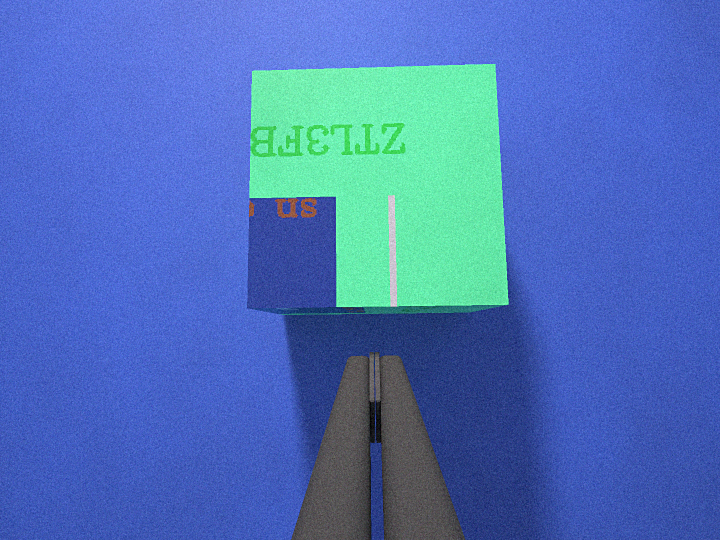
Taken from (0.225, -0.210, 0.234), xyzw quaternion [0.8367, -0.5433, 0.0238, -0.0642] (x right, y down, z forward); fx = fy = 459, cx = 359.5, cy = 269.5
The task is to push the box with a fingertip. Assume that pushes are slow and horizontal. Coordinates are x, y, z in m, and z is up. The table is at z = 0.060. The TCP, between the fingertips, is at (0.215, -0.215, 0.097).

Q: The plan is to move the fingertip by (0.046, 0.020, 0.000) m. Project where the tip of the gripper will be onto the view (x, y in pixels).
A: (376, 208)

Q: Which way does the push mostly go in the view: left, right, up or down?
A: up

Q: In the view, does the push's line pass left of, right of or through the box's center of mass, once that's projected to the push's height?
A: Through it

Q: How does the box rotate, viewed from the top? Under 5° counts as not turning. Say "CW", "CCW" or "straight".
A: straight

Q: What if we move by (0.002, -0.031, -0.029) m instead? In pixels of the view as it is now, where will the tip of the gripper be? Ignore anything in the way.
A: (457, 397)

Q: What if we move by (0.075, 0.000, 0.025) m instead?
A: (492, 110)
